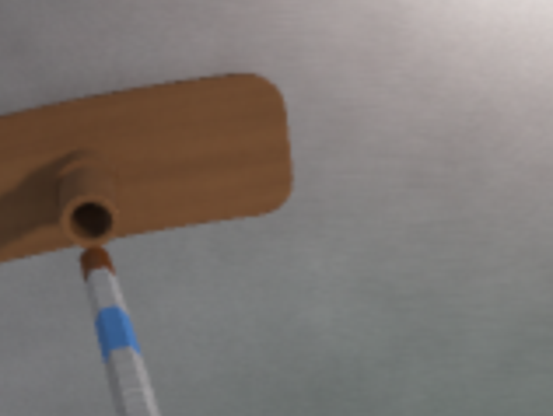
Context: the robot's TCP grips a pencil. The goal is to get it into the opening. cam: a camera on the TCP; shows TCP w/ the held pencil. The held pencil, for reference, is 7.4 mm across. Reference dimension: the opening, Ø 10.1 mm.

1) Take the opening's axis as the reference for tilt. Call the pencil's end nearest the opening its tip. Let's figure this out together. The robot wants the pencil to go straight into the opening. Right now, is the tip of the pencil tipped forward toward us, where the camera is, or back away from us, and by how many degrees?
Forward toward us, 2.9 degrees.
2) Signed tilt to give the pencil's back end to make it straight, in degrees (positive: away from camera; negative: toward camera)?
-2.9°
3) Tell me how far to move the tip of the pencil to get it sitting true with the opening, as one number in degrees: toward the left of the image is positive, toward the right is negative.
-4.3°
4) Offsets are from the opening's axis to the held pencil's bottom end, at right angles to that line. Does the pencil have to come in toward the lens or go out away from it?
in
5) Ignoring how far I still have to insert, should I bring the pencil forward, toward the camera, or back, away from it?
I should bring it forward.
